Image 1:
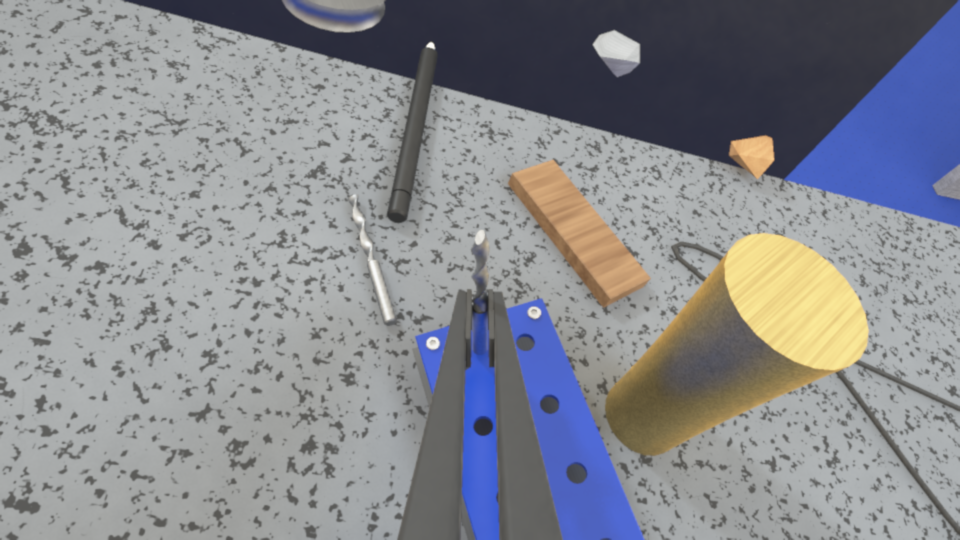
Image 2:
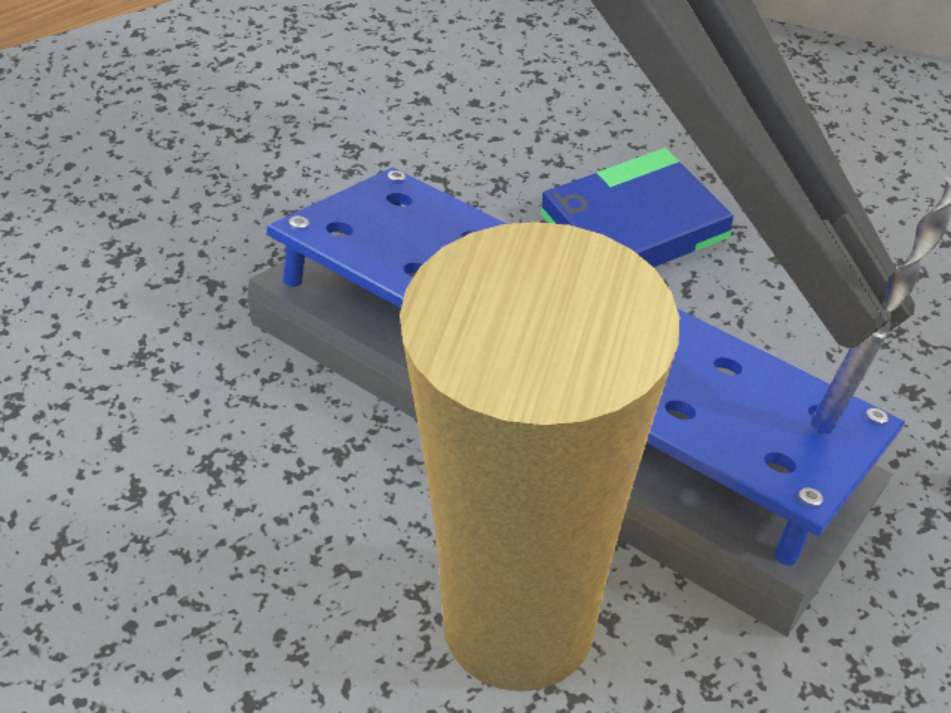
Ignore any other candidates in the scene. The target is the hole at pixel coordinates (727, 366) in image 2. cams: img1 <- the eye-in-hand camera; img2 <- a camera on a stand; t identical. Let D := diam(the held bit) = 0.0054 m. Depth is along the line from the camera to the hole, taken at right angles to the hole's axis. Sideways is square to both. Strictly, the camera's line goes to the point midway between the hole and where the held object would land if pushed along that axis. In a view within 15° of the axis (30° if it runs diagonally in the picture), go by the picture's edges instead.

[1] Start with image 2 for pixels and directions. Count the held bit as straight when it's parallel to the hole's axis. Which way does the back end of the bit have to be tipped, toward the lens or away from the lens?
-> Away from the lens
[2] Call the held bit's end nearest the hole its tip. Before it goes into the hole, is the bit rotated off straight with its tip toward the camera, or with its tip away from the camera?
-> It's rotated with its tip away from the camera.
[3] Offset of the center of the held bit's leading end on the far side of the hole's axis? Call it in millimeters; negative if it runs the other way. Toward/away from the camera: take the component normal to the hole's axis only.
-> -13.5
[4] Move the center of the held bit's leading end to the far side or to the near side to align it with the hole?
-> far side
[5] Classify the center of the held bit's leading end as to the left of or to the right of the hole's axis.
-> right
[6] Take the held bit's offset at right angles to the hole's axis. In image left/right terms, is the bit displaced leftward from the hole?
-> No
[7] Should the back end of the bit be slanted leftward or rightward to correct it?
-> It should be slanted leftward.
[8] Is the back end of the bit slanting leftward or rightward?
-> It slants rightward.
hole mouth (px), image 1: (483, 425)
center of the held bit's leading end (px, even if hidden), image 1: (479, 349)
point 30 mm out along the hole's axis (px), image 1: (483, 399)
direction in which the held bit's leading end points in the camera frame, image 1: [0.00, 0.58, 0.81]
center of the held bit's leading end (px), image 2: (820, 427)
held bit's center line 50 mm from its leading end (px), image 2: (919, 249)
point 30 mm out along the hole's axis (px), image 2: (765, 258)
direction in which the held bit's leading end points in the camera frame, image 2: [-0.23, 0.74, 0.63]
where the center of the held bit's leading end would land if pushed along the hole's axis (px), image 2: (818, 432)
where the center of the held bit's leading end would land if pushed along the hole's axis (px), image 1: (480, 350)
